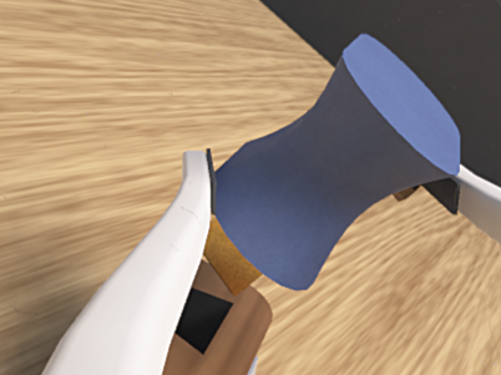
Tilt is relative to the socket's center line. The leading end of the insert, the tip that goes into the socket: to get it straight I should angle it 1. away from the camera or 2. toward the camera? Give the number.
2

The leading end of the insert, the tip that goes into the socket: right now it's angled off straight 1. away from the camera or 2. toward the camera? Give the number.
1

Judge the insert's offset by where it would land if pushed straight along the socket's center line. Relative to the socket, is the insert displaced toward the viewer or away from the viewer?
Away from the viewer

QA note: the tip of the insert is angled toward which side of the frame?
Left

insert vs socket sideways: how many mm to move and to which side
1.5 mm, left

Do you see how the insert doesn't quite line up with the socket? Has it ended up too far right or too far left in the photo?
It's ended up too far right.
